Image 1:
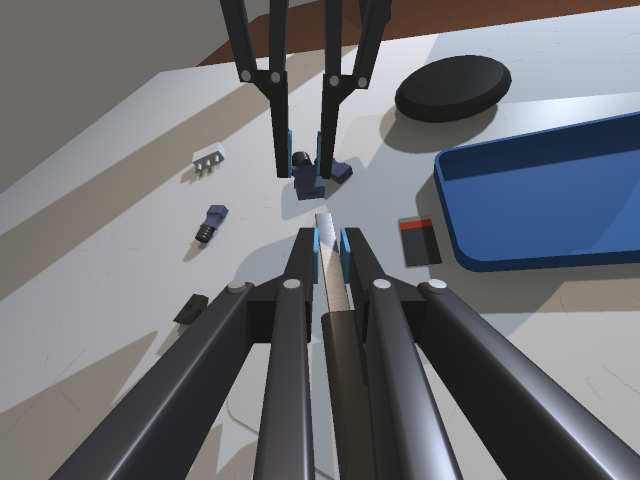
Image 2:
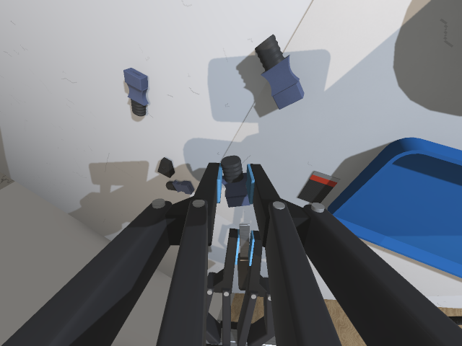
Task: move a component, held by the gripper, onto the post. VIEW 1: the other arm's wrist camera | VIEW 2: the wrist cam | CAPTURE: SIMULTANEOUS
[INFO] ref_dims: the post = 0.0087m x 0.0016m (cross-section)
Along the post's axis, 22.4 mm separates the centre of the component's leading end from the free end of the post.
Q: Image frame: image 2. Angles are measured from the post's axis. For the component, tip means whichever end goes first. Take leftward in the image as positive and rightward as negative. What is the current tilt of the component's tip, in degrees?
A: -7°
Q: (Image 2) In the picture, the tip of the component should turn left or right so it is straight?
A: left
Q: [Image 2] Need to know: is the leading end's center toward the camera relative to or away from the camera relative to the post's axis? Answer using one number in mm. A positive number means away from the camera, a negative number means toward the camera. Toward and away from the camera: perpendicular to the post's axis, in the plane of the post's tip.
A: +4.6
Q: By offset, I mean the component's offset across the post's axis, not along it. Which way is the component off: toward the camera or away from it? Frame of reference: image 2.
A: Away from the camera, 4.6 mm.
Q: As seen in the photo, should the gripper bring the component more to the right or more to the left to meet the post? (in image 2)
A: It should bring it more to the right.
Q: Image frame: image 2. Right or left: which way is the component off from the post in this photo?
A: It's off to the left.
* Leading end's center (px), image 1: (311, 193)
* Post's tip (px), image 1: (322, 213)
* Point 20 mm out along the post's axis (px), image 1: (318, 189)
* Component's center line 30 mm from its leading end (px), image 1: (302, 165)
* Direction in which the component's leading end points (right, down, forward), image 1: [0.23, 0.76, -0.61]
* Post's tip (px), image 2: (244, 224)
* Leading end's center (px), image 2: (239, 201)
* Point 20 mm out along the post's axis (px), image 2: (244, 208)
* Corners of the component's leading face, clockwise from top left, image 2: (228, 198), (249, 196), (250, 205), (228, 207)
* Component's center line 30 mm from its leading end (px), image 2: (232, 171)
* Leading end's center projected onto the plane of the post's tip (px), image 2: (239, 219)
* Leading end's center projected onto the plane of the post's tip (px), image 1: (315, 220)
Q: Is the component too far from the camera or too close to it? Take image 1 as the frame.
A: Too far from the camera, by 4.0 mm.
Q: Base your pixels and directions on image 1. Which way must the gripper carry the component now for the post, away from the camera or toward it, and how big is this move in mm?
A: Toward the camera, 4.0 mm.
